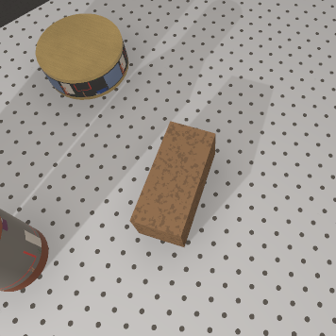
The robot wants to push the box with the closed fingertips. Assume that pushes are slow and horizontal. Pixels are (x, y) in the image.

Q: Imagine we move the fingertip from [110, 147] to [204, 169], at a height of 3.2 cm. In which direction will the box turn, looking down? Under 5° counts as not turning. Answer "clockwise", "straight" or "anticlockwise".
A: clockwise
